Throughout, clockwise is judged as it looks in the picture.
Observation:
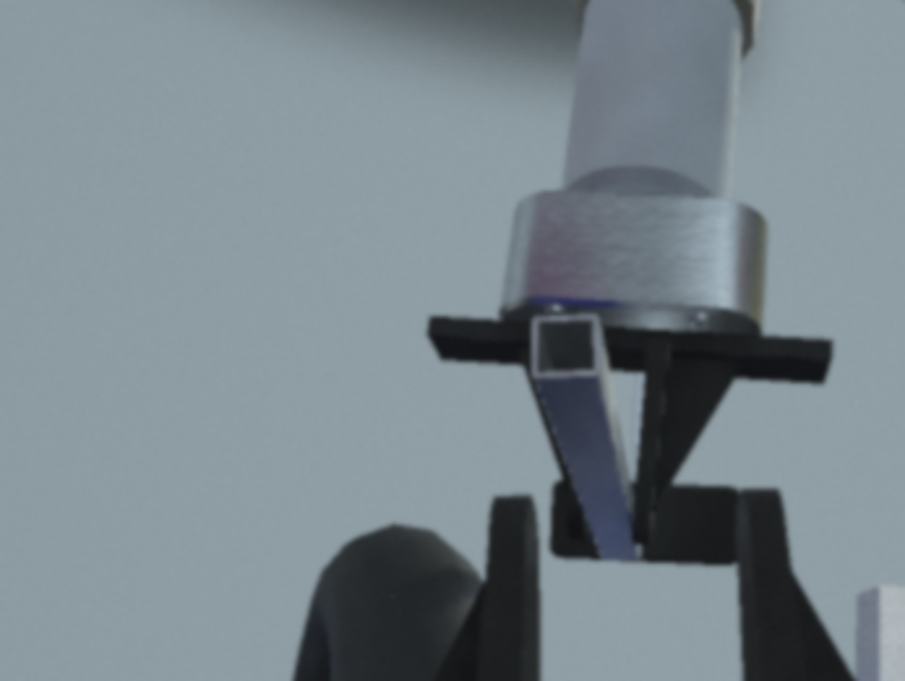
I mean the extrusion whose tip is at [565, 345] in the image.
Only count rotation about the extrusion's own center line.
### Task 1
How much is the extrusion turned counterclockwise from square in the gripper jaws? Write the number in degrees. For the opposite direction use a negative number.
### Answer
7
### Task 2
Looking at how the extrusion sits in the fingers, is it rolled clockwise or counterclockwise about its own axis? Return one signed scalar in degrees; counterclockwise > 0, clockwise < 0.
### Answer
7
